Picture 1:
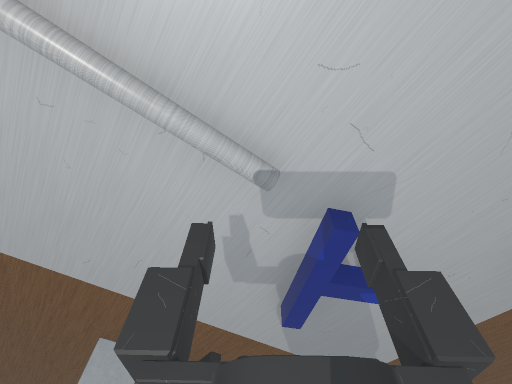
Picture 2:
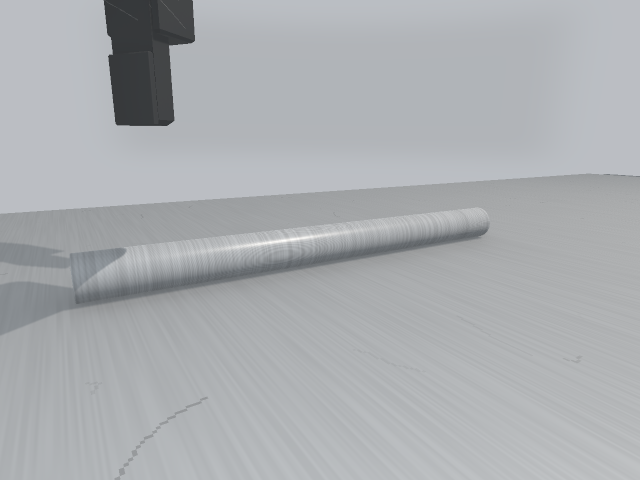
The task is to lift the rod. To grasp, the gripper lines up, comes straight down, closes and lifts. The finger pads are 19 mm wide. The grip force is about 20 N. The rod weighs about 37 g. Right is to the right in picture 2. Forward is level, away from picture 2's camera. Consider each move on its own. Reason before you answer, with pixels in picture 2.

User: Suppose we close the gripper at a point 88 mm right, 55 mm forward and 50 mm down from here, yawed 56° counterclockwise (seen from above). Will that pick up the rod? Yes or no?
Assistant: Open fingertips: (291, 230) and (391, 269)
Their height above the table: 6 mm
Way in: clear.
The fingers overlap it by 10 mm from their tips.
Width at the pads: 16 mm
Once gripped, the pads press on it head-on.
Weight: about 37 g
Center of mass: (332, 242), 0 mm horizontally from the middle of where it's gripped
The pads can hold that.
Answer: Yes

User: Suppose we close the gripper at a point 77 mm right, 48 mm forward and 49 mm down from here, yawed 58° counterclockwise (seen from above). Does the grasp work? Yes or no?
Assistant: Open fingertips: (264, 232) and (365, 272)
Their height above the table: 7 mm
Way in: clear.
The fingers overlap it by 9 mm from their tips.
Width at the pads: 17 mm
Once gripped, the pads press on it head-on.
Weight: about 37 g
Center of mass: (332, 242), 13 mm horizontally from the middle of where it's gripped
The pads can hold that.
Answer: Yes
